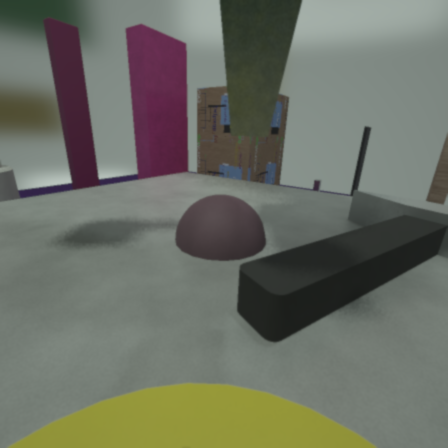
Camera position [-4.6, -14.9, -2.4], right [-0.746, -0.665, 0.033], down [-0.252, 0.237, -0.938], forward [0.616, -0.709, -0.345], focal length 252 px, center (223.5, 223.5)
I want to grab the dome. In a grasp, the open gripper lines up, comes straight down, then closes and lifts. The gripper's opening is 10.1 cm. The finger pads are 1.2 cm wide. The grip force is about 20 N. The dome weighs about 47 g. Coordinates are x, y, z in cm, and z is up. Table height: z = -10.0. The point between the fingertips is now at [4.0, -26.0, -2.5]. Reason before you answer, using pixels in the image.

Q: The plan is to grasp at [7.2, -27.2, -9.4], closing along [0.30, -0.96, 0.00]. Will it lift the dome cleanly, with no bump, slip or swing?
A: Open fingertips: [171, 263] and [237, 214]
Their height above the table: 0.6 cm
Way in: clear.
The fingers overlap it by 2.7 cm from their tips.
Width at the pads: 6.5 cm
Once gripped, the pads press on it about 15° from head-on.
Weight: about 47 g
Center of mass: [221, 223], 0.4 cm horizontally from the middle of where it's gripped
The pads can hold that.
Answer: Yes
